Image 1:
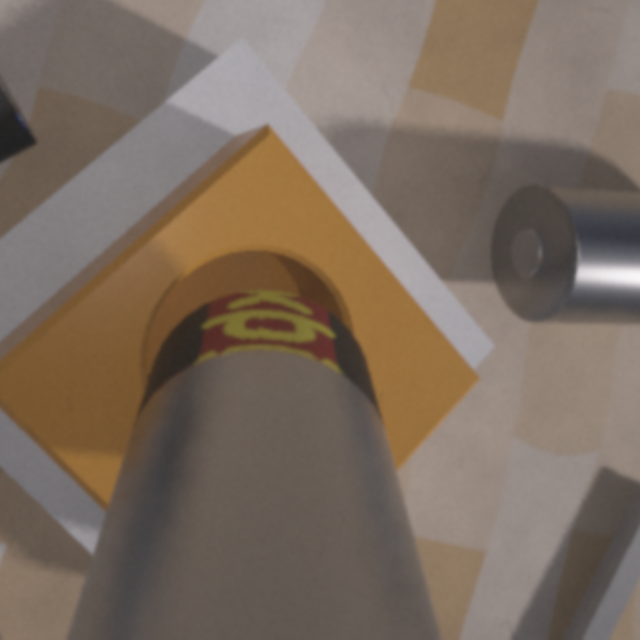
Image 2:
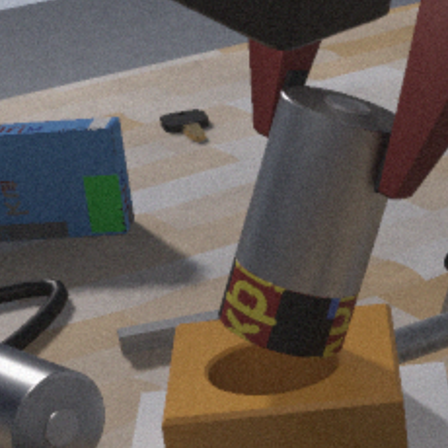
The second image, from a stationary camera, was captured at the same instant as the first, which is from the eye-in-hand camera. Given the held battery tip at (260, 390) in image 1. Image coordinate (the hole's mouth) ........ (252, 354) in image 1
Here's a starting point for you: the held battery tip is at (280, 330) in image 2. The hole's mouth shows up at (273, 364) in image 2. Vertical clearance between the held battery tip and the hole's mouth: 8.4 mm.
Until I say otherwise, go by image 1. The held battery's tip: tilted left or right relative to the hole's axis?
right
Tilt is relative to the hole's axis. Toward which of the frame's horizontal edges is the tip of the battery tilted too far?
Toward the top edge
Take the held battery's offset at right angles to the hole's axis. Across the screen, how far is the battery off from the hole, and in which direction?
0.8 mm to the left
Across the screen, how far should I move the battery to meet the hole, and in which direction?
0.8 mm to the right
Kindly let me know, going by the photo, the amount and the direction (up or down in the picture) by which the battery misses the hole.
Down, 3.3 mm
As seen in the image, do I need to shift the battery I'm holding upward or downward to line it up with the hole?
upward
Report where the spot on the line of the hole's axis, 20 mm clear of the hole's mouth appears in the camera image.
(287, 390)
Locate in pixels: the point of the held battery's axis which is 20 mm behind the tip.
(258, 486)
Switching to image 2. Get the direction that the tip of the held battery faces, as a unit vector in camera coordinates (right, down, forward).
[-0.30, 0.91, 0.29]
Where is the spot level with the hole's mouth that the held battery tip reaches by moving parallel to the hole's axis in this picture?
(283, 360)
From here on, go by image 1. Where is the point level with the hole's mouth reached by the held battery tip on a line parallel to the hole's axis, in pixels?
(248, 375)
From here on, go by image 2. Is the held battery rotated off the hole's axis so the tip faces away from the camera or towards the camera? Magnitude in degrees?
1° towards
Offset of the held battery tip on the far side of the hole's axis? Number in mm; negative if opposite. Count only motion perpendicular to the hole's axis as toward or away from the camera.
1.8
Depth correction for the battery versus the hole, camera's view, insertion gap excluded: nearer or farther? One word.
nearer
